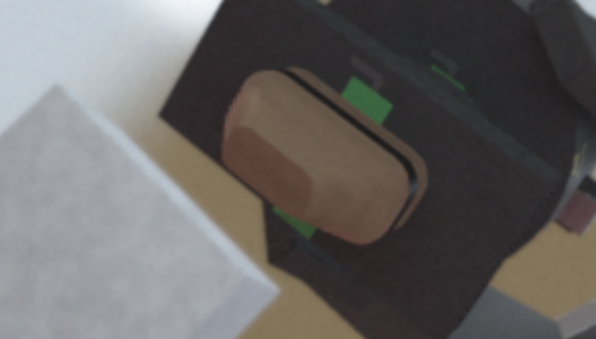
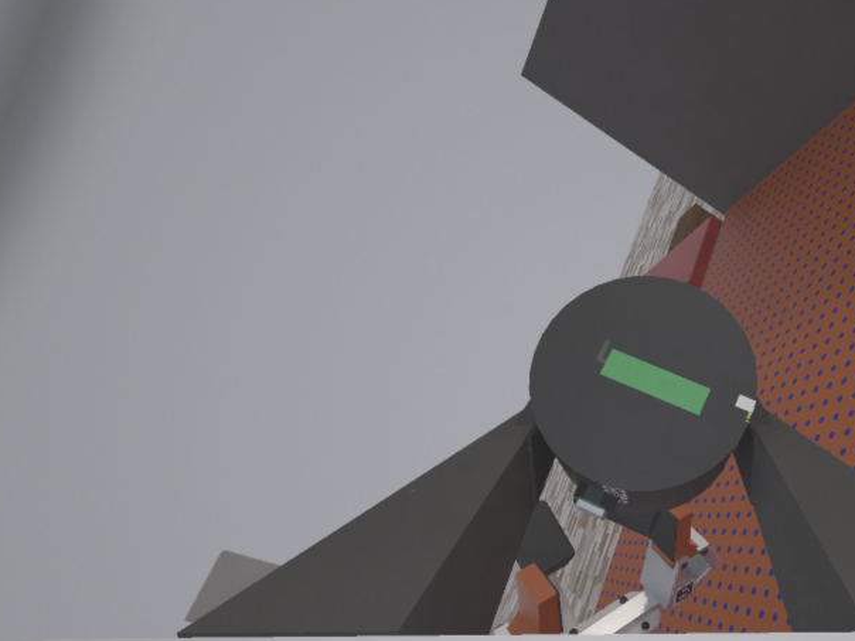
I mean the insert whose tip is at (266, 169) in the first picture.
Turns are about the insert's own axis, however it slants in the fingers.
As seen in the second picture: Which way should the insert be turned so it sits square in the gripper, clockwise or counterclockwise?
counterclockwise

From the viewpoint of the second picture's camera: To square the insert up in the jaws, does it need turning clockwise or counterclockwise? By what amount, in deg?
24° counterclockwise

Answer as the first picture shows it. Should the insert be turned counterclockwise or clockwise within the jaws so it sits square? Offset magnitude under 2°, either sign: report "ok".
clockwise

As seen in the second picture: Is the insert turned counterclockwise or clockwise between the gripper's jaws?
clockwise
